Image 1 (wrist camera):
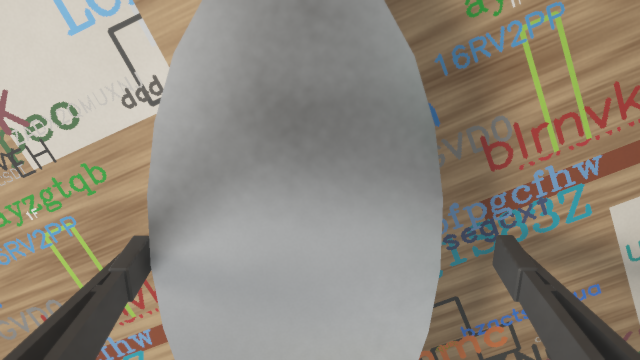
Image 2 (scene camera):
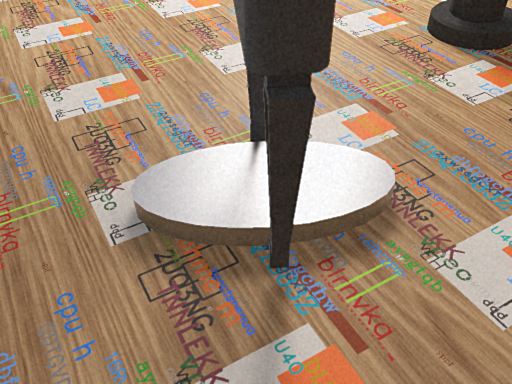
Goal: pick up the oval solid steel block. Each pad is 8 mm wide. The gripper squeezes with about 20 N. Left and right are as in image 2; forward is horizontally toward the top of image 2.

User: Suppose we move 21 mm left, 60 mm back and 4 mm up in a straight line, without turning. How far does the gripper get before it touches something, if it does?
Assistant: About 3 mm
